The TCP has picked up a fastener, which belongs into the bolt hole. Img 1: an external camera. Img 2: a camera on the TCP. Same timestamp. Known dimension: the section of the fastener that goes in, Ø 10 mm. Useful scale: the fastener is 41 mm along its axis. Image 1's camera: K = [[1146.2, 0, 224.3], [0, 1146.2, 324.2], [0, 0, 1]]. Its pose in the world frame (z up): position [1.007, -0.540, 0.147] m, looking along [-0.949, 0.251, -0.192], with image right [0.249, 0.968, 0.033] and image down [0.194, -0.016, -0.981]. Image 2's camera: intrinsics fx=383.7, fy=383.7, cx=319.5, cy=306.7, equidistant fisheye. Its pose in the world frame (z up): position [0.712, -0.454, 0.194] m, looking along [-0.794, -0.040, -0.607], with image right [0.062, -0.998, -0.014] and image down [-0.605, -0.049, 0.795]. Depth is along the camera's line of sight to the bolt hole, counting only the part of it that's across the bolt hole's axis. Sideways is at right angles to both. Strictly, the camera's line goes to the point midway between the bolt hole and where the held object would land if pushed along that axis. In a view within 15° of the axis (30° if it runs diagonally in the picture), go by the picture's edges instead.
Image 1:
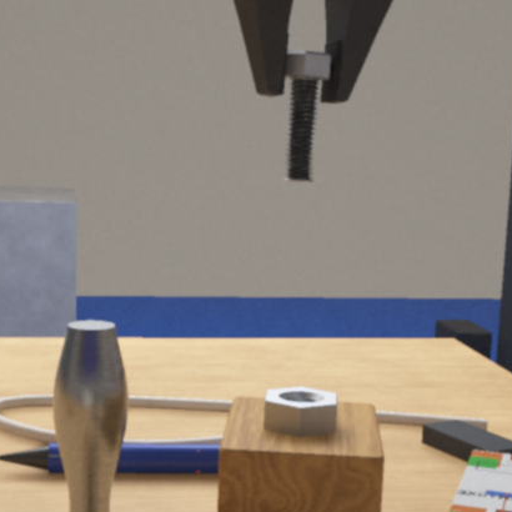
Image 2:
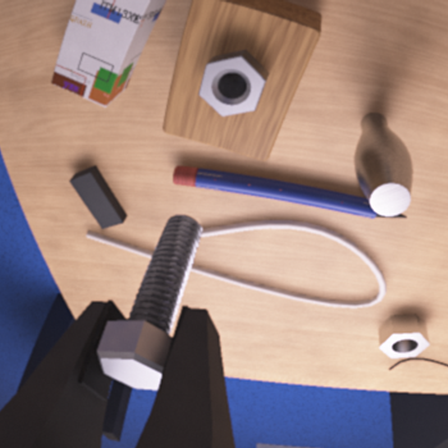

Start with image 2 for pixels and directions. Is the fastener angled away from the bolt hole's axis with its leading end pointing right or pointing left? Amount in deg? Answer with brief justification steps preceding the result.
Leading end at (184, 227)
30 mm back along its center line: (148, 328)
If it were straight, that would be at (150, 324)
The difference has a component of 0.9 px left
At about 4.7 px/mm, that's 0.9 / 4.7 = 0.2 mm
Its back end leans asin(0.2 / 30) = 0° that way
=> 0°
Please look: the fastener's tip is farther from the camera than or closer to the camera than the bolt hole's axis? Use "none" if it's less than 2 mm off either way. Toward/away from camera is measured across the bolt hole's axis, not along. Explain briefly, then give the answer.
Image 2: leading end at (184, 227), bolt hole at (231, 87)
Image 1: leading end at (298, 181), bolt hole at (301, 396)
Let g be the gap along the axis, d the offset away from image 2's camera, and s the offset to the right in image 2
s ≈ 6.0 mm
In image 2 it looks 35.9 mm out along the axis: 0.4 g + 0.92 d - 0.05 s = 35.9
In image 1 it looks 69.8 mm out along the axis: 0.97 g + 0.25 d + 0.04 s = 69.8
Solving: g = 69.3 mm, d = 9.2 mm
=> farther
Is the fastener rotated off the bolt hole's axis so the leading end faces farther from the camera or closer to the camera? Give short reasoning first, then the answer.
If it were straight, the fastener would be seen about 45° from end-on
It's seen about 48° from end-on
Its back end leans 48 - 45 = 3° farther from the camera, so its leading end points closer to the camera
=> closer
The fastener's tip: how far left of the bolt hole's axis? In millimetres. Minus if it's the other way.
-6.0
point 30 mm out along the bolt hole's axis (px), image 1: (305, 306)
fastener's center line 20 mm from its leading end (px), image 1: (302, 119)
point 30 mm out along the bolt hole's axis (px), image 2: (211, 119)
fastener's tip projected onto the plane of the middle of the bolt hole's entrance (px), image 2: (234, 113)
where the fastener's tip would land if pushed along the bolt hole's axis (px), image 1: (289, 388)
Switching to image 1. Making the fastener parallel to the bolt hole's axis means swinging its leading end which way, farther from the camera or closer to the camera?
farther
